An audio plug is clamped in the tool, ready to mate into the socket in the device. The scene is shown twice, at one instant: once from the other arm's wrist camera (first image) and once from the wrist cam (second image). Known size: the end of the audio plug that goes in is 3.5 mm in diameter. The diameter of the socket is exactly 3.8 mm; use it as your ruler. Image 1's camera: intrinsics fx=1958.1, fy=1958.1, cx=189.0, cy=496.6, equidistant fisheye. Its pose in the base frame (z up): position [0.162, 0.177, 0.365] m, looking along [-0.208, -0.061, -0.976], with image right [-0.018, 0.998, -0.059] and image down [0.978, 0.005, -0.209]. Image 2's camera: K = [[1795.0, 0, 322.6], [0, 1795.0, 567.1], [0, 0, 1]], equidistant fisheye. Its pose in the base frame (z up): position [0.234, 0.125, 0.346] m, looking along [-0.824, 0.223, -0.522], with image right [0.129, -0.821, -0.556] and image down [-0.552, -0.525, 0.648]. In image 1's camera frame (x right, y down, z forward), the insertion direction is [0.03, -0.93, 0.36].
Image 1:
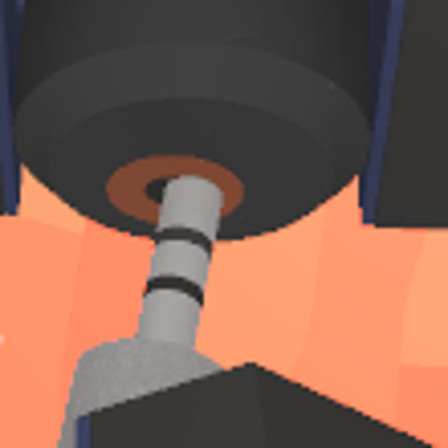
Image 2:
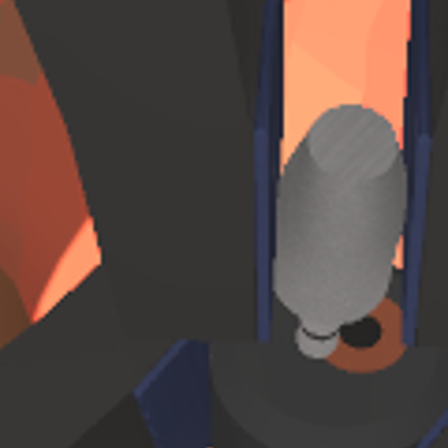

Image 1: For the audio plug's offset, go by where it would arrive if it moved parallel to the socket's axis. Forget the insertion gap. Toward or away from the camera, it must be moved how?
Away from the camera
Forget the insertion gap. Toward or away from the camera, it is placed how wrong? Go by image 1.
Too much toward the camera
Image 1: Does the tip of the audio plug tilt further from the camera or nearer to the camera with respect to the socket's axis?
further
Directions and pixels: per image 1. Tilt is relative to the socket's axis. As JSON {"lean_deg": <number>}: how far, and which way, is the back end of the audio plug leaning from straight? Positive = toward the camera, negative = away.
{"lean_deg": 6}
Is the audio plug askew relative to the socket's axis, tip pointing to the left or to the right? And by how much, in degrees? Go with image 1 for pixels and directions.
right, 8°
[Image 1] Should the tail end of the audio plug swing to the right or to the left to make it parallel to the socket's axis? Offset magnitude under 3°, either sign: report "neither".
right
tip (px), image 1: (195, 187)
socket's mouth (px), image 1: (174, 191)
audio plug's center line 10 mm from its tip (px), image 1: (167, 325)
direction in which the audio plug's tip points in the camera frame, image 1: [0.16, -0.87, 0.46]
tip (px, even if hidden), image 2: (316, 341)
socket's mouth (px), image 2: (360, 331)
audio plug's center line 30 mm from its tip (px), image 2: (347, 171)
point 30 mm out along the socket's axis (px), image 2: (383, 106)
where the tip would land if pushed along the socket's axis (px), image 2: (315, 356)
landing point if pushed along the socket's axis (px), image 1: (196, 153)
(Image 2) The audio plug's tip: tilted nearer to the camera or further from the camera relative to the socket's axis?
further
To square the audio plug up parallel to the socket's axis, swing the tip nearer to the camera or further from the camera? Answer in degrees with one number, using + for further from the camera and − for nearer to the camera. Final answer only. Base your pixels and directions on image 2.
-10
